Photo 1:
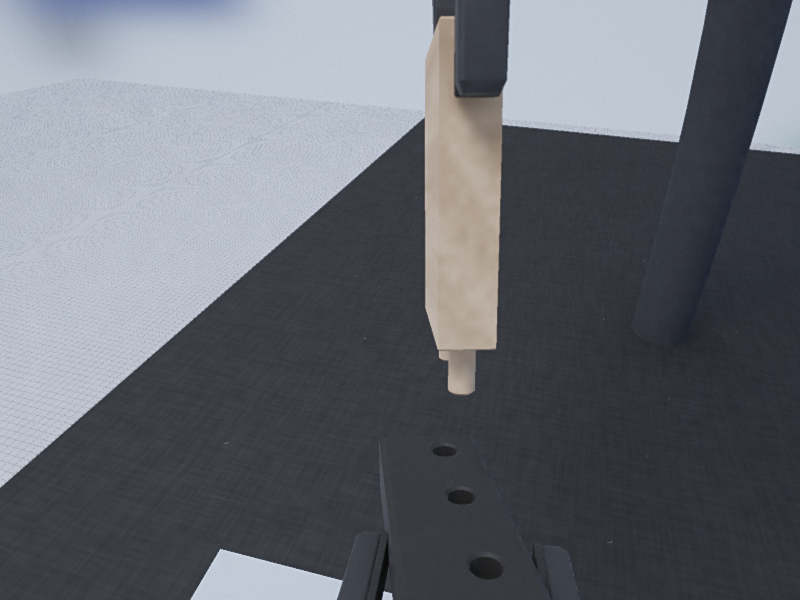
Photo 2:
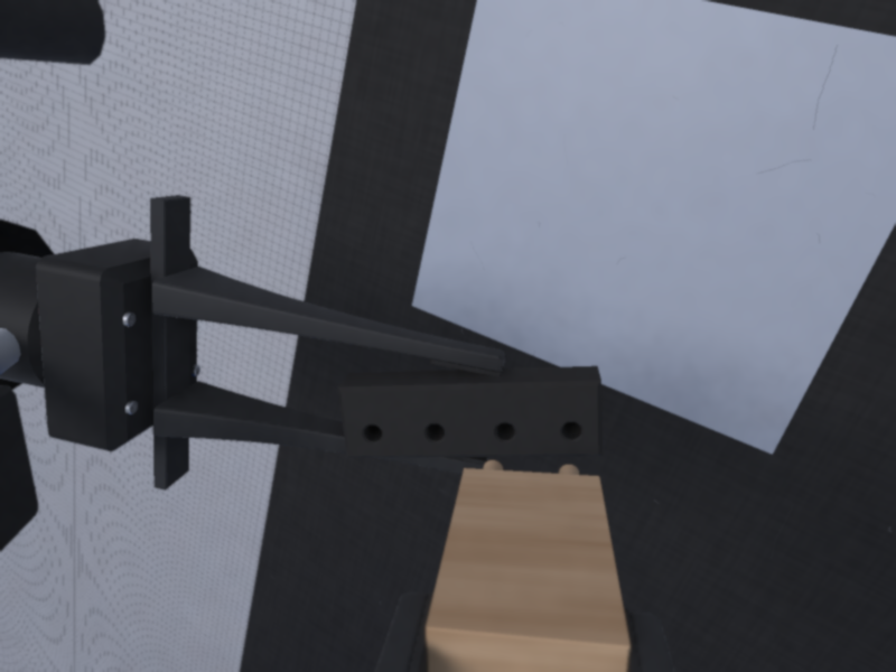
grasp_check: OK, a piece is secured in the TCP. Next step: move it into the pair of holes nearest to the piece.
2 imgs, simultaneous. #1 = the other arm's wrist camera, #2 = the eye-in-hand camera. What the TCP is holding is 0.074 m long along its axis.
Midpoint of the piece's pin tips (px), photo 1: (455, 373)
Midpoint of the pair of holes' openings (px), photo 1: (452, 470)
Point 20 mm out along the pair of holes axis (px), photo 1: (452, 396)
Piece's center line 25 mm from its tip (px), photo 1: (456, 270)
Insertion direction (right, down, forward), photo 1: [0.01, 0.98, 0.22]
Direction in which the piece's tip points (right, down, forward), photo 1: [0.01, 0.98, 0.22]
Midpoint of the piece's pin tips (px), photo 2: (530, 470)
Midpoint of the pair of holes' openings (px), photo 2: (538, 431)
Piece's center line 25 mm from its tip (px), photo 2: (529, 517)
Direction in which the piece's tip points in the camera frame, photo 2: [0.14, -0.28, 0.95]
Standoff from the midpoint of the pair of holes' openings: 27 mm
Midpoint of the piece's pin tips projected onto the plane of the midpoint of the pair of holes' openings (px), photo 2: (531, 432)
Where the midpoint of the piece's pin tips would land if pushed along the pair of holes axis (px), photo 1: (454, 474)
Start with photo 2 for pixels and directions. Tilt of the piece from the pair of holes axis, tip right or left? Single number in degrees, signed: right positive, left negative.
0
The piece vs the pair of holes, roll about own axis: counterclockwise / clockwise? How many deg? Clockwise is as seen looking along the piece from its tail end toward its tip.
Clockwise, 4°
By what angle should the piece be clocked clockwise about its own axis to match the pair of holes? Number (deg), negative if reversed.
-4
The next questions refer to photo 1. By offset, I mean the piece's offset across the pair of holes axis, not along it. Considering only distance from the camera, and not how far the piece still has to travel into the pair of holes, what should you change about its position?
Move it farther from the camera
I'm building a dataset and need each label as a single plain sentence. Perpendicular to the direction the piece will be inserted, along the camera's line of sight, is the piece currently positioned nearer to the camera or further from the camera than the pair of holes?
It is positioned nearer to the camera.
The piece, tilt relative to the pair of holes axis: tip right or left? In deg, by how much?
0°
